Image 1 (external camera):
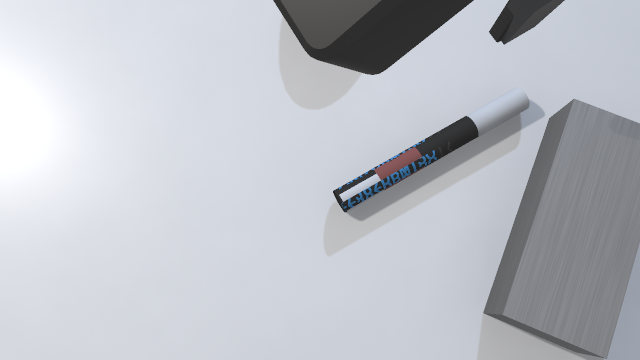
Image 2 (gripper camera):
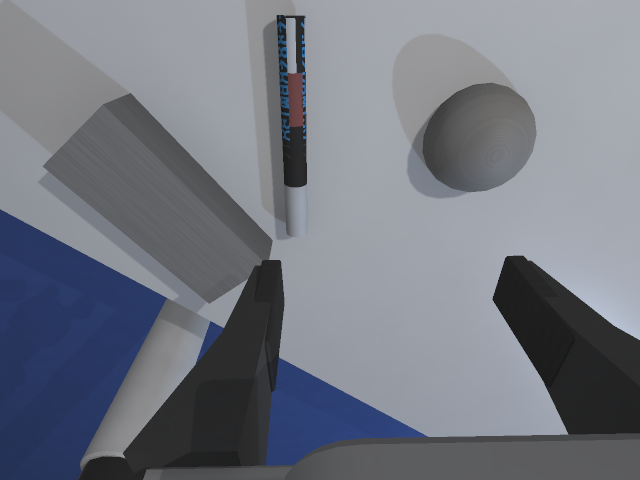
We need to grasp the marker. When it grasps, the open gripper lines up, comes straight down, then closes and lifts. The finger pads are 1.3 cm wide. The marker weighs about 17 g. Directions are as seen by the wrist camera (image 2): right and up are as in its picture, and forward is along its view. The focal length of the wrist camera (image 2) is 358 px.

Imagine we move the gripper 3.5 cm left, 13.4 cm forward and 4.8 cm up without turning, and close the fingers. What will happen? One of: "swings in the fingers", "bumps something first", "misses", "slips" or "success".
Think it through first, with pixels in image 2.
Open fingertips: (251, 186) and (344, 184)
Their height above the table: 2.3 cm
Way in: clear.
Between the pads: nothing. They close 0.7 cm short of it.
Answer: misses

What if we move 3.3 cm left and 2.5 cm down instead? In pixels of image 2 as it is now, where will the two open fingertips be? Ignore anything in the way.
(169, 370) and (384, 366)

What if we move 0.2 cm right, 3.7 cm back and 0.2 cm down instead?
(274, 319) and (610, 313)

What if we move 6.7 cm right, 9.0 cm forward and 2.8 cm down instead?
(423, 313) and (538, 311)

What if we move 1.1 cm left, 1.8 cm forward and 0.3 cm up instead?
(257, 265) and (439, 262)
